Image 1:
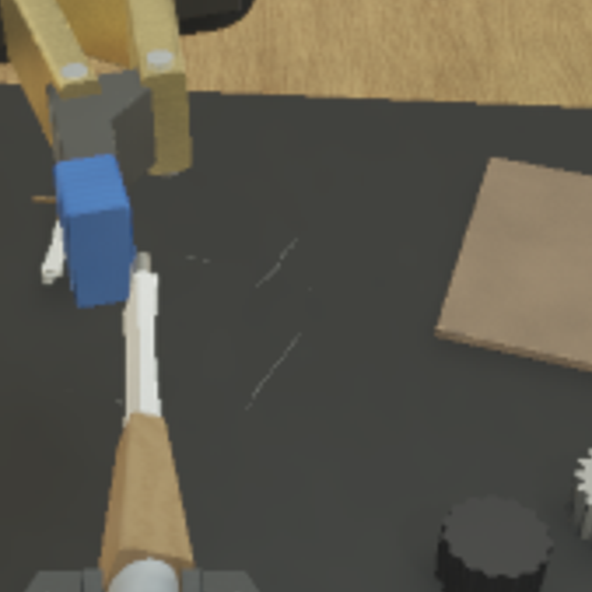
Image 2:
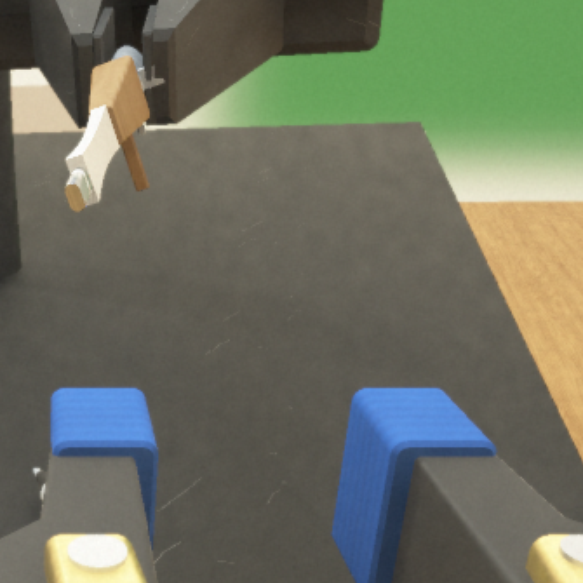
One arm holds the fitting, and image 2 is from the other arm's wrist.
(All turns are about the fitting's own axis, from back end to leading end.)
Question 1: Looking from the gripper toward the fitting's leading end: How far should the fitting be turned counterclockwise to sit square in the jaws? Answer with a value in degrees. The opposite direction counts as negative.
16.4
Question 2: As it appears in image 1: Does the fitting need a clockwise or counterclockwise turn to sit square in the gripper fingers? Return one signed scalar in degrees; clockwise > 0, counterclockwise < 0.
-16.4
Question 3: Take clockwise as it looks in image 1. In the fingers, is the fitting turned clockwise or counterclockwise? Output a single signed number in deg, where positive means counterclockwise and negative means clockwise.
-16.4
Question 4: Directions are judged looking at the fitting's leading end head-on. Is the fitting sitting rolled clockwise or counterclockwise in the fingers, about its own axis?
Counterclockwise
